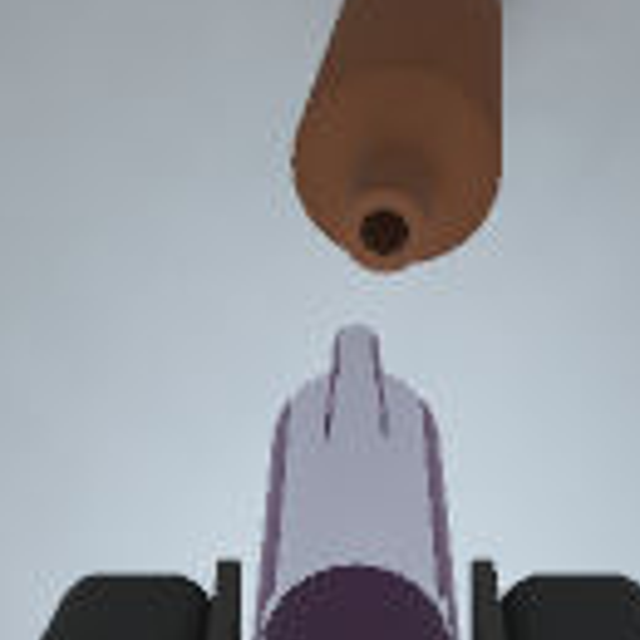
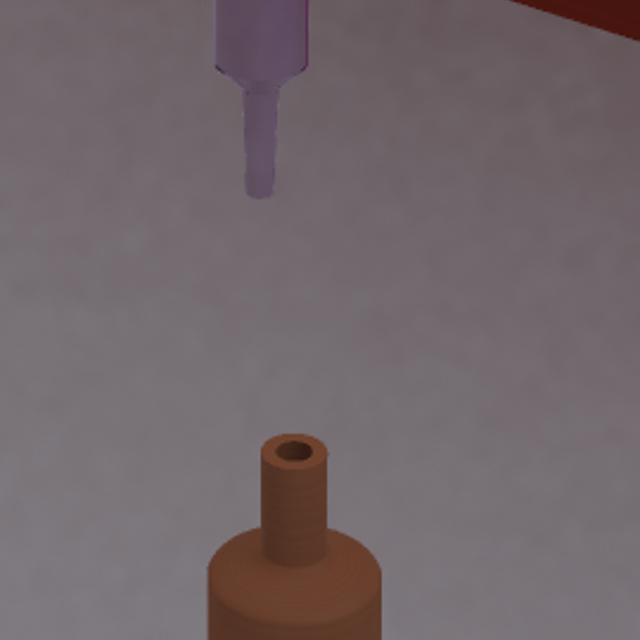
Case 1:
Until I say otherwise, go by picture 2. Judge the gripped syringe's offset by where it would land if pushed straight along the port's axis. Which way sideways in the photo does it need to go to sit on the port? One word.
right

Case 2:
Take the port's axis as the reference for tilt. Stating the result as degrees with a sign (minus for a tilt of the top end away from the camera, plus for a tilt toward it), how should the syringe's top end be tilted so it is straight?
+5°

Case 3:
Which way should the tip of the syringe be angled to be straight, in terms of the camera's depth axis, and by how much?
Away from the camera, 5°

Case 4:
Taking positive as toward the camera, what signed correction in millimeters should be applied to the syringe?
+2.5 mm

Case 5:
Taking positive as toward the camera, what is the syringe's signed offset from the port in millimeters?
-2.5 mm

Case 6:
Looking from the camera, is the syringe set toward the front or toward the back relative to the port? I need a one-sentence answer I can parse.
It is set toward the back.
